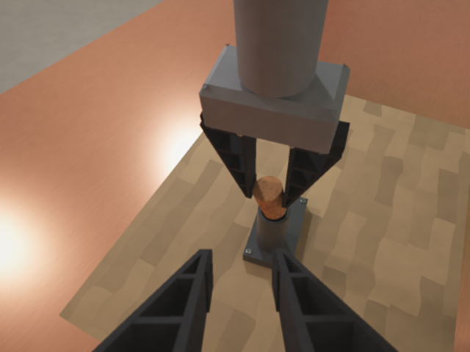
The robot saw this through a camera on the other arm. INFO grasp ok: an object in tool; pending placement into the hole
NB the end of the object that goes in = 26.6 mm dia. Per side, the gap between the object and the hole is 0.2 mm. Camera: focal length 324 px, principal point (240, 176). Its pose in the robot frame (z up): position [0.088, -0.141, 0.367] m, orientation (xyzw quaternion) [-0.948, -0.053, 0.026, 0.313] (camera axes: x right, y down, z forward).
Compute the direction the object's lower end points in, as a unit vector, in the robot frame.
[0.26, 0.00, -0.97]

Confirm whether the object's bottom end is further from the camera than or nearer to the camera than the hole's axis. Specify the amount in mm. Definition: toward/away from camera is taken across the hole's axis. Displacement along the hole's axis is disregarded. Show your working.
Lower end at (274, 209), hole at (274, 210)
Gap along the axis ≈ 9.2 mm
Pushed straight in, it lands at (274, 213)
Its miss has a component of 3.6 px nearer to the camera
Scale that way ≈ 0.85 px/mm
Offset = 3.6 / 0.85 = 4.2 mm
Answer: nearer, 4.2 mm

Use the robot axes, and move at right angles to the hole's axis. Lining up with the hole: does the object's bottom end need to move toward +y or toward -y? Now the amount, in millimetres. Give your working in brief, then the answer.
Move to the right ≈ -0.4 mm, along [1.00, -0.06, 0.00]
Move further from the camera ≈ 4.3 mm, along [0.06, 1.00, 0.00]
y: -0.4 × -0.06 + 4.3 × 1.0 = 4.3 mm
Answer: +y, 4.3 mm

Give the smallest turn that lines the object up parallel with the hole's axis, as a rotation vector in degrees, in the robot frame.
[0, 15, 0]

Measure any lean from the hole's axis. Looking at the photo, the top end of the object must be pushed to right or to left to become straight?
right

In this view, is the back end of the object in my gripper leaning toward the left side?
Yes

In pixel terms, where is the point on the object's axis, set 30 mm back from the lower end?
(268, 191)

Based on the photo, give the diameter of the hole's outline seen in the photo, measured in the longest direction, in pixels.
27 px

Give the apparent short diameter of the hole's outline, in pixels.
23 px

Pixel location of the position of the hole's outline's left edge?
(261, 208)

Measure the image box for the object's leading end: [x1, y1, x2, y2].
[263, 199, 286, 219]

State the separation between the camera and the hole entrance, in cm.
33.4 cm
